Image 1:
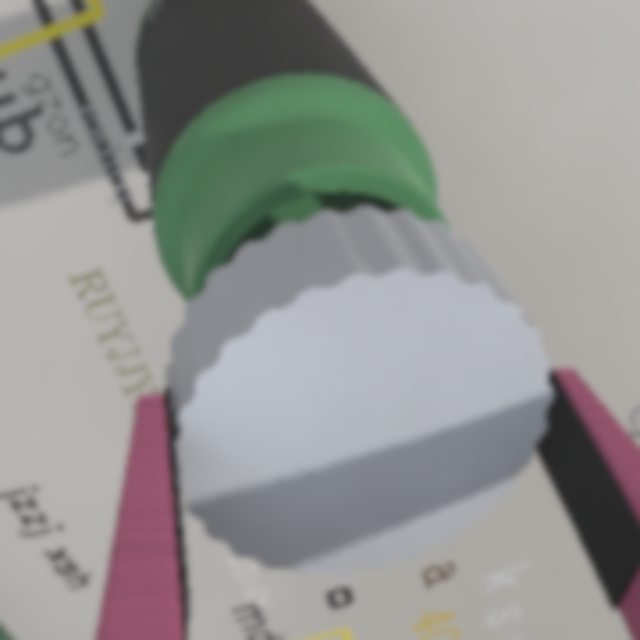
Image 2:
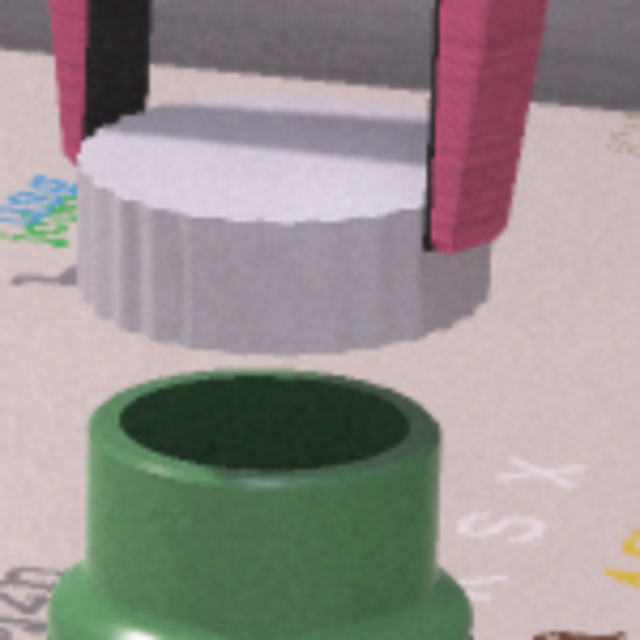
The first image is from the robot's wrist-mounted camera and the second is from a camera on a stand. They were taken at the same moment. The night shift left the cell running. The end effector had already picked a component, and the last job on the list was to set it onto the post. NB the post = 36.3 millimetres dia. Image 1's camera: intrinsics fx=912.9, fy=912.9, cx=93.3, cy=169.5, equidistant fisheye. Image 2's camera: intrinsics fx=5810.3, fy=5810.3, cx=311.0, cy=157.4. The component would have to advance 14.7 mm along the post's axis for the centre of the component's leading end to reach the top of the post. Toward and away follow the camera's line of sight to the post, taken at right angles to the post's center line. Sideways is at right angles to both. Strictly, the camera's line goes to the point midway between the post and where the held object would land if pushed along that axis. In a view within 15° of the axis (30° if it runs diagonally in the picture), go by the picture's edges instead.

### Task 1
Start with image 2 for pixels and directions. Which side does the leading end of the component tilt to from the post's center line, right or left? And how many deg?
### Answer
Right, 1°
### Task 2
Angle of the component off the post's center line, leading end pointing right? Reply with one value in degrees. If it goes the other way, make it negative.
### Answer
1
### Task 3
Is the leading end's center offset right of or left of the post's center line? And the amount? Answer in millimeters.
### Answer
Right, 1.7 mm
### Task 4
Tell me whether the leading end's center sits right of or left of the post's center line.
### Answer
Right
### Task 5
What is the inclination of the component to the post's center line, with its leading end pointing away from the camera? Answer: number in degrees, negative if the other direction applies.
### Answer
2
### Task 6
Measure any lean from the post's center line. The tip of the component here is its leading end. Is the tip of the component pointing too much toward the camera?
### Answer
No
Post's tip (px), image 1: x=328, y=293
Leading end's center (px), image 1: x=342, y=367
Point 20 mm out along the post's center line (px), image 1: x=365, y=388
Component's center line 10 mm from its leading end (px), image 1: x=362, y=420
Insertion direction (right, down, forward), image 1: [0.01, -0.42, 0.91]
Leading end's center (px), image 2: x=284, y=285
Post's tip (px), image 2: x=264, y=422
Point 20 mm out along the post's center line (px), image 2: x=268, y=235
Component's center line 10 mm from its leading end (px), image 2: x=284, y=191
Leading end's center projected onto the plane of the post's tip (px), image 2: x=281, y=422
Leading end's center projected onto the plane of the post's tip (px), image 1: x=318, y=299
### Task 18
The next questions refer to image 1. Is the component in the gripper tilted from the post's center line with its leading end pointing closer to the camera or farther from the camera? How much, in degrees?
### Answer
Farther, 2°
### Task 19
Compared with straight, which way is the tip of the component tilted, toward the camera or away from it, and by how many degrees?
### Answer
Away from the camera, 2°
